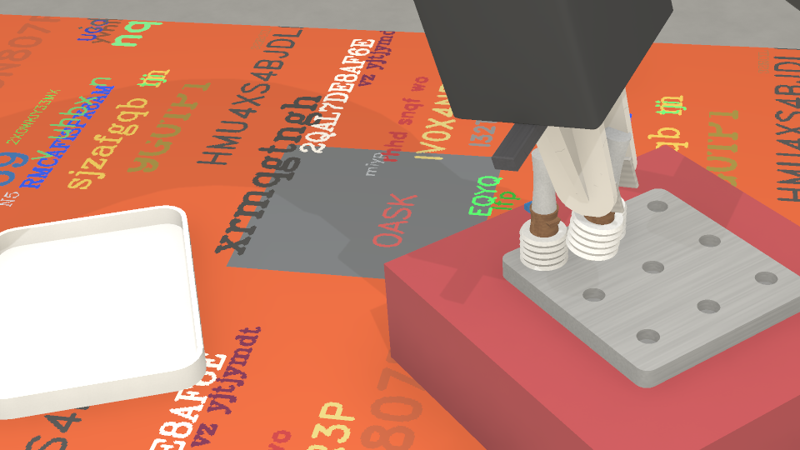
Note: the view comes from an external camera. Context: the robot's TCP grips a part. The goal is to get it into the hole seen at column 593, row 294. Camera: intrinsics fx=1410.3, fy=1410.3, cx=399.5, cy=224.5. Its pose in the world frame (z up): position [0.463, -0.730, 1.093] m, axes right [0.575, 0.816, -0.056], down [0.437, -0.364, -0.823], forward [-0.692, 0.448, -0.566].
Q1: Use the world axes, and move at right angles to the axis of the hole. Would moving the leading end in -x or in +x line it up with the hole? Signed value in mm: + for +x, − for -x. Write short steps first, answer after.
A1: Move right ≈ 2.2 mm, along [0.67, 0.74, 0.00]
Move away from the camera ≈ 11.7 mm, along [-0.74, 0.67, 0.00]
x: 2.2 × 0.67 + 11.7 × -0.74 = -7.2 mm
Answer: -7.2

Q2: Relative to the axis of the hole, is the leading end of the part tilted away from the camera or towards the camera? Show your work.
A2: If it were straight, the part would be seen about 54° from end-on
It's seen about 53° from end-on
Its upper end leans 54 - 53 = 1° towards the camera, so its leading end points away from the camera
Answer: Away

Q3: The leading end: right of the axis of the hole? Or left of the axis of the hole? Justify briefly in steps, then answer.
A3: Leading end at (589,254), hole at (593,294)
Gap along the axis ≈ 28.7 mm
Pushed straight in, it lands at (588,312)
Its miss has a component of 5.4 px left
Scale that way ≈ 2.49 px/mm
Offset = 5.4 / 2.49 = 2.2 mm
Answer: Left

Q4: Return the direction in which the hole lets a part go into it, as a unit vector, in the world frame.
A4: [0.00, 0.00, -1.00]

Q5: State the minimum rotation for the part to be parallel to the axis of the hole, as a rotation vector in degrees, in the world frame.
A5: [6, -7, 0]

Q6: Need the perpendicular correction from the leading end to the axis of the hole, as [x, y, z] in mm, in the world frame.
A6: [-7.2, 9.5, 0.0]

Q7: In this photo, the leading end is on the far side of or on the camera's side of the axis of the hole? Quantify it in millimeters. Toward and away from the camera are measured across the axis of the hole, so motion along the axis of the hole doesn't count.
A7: 11.7 mm to the camera's side

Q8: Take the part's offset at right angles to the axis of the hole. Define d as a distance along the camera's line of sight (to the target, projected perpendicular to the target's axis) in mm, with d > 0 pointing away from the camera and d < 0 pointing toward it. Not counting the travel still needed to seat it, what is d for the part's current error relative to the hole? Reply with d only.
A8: -11.7

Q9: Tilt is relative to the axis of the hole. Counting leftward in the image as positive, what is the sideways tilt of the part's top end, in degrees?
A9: -9°

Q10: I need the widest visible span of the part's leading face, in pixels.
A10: 20

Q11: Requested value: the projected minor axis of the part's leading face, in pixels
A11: 12

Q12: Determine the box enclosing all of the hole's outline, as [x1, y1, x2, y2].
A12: [582, 288, 605, 301]

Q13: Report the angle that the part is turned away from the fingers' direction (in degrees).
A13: 23

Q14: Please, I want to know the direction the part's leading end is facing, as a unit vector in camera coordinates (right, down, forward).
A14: [-0.10, 0.79, 0.60]
